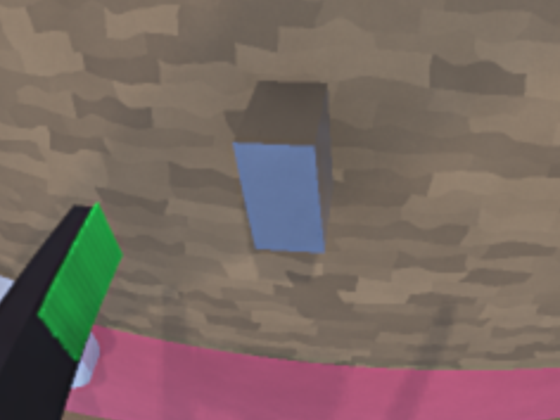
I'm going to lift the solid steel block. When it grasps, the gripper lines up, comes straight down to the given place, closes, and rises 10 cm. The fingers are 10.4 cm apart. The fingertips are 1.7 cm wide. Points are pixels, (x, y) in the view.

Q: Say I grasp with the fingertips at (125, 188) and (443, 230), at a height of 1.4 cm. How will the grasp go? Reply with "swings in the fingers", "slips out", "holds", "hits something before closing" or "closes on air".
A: holds
